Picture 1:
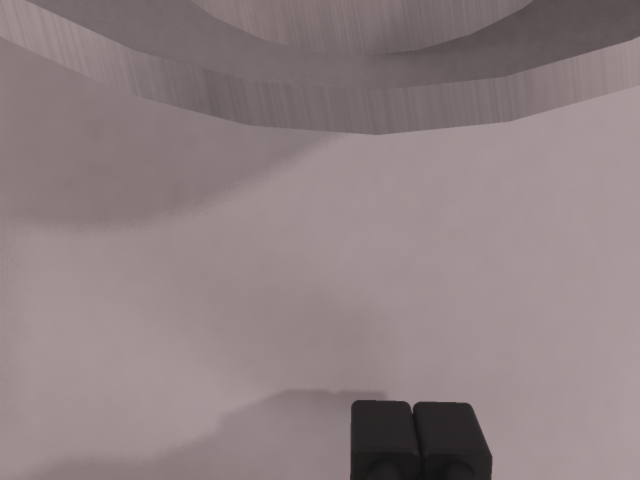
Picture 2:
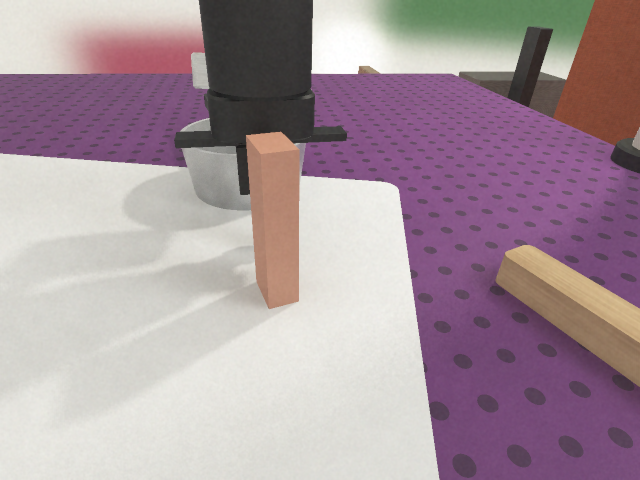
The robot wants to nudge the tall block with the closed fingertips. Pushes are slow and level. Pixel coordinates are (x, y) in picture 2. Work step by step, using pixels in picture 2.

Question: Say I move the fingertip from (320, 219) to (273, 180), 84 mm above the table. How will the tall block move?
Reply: Center of mass: (274, 225)
The push is 84 mm up, and the edge of the base is 15 mm past the center of mass.
Tipping takes table friction over about 0.2, and most tables have more.
Answer: It starts to tip over.
